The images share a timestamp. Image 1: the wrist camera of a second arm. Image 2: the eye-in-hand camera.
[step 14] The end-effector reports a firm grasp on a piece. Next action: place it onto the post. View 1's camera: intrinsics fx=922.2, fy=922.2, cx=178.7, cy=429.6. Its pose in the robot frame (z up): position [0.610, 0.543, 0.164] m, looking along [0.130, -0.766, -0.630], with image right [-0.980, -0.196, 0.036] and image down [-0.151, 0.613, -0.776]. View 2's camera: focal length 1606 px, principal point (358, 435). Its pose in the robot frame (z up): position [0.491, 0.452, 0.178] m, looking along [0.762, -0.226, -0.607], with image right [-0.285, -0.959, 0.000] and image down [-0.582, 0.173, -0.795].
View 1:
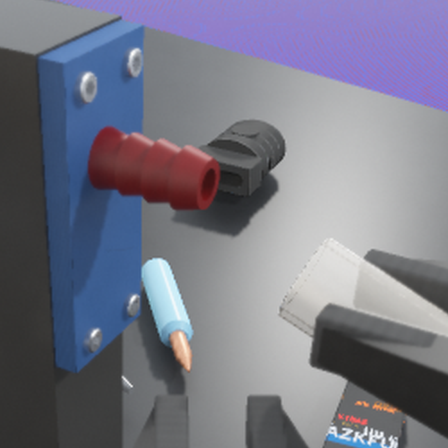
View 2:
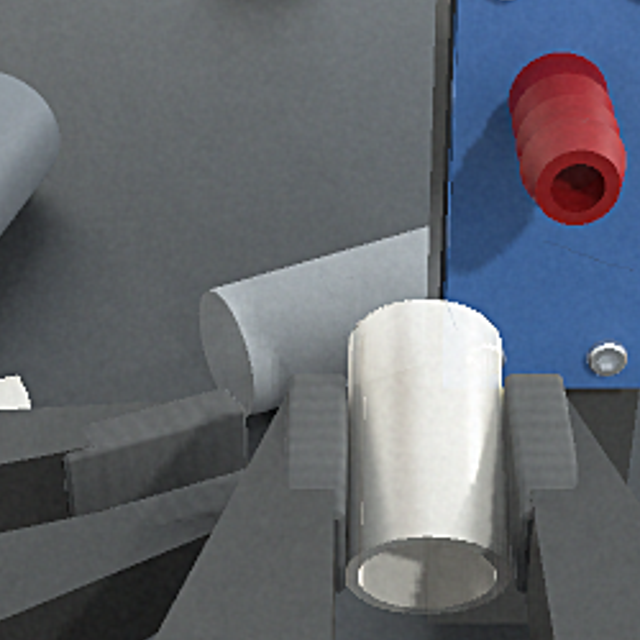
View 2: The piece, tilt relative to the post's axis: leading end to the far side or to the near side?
near side
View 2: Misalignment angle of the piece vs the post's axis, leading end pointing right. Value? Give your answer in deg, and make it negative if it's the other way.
4
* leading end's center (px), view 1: (303, 276)
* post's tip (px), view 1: (208, 184)
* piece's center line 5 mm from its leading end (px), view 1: (329, 293)
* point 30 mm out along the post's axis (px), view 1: (364, 224)
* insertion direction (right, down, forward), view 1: [-0.88, -0.32, 0.34]
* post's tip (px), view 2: (578, 188)
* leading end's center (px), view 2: (424, 343)
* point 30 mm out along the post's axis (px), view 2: (612, 342)
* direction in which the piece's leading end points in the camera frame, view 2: [0.01, -0.84, 0.54]
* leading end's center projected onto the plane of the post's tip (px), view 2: (416, 210)
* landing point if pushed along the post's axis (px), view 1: (161, 236)
